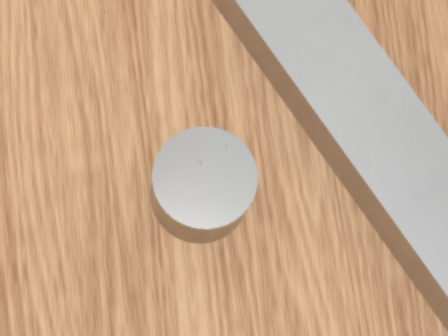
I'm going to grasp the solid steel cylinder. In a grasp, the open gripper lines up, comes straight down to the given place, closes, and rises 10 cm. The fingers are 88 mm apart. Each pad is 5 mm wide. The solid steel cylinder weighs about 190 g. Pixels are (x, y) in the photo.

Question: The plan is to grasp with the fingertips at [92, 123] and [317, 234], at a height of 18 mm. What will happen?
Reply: It's held firmly, and lifts cleanly.
